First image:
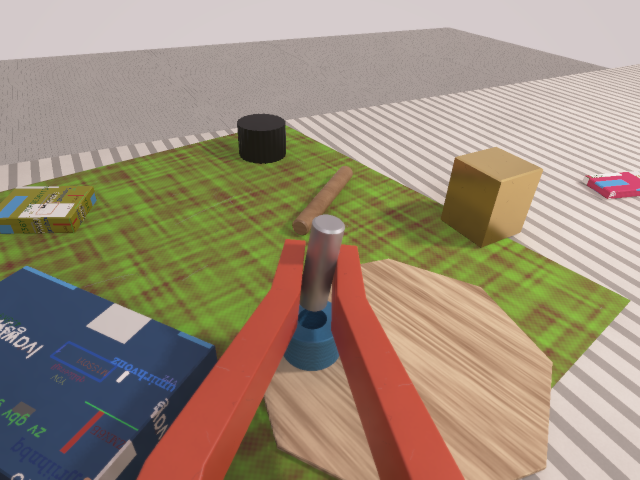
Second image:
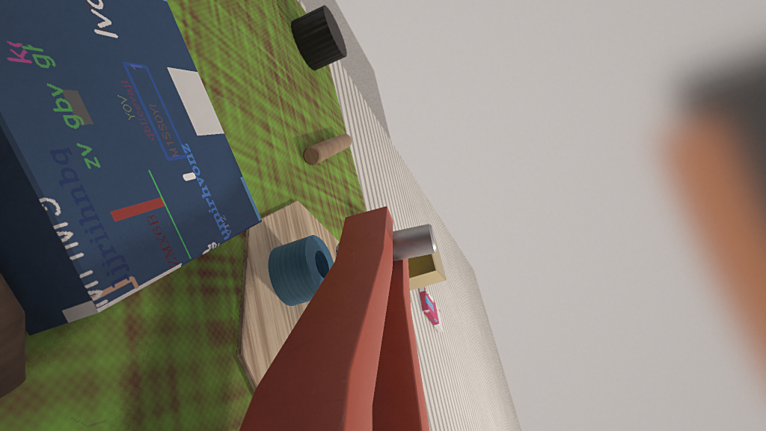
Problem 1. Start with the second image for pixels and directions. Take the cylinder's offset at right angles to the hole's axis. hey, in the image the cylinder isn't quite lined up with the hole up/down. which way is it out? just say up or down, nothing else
up

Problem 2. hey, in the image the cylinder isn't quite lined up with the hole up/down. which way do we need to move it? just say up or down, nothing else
down

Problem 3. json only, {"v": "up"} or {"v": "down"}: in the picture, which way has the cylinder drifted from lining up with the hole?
{"v": "up"}

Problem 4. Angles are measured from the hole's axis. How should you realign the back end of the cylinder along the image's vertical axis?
Tilt it up

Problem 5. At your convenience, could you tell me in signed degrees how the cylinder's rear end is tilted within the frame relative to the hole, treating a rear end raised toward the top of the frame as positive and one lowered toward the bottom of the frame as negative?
-6°

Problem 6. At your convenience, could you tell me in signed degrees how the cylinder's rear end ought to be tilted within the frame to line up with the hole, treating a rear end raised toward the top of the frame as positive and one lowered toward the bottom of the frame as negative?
+6°

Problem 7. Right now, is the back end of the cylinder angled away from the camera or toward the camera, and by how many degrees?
Away from the camera, 4 degrees

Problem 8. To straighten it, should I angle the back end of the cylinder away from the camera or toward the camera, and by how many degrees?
Toward the camera, 4 degrees

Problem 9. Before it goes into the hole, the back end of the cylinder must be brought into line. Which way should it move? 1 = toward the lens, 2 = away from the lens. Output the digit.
1
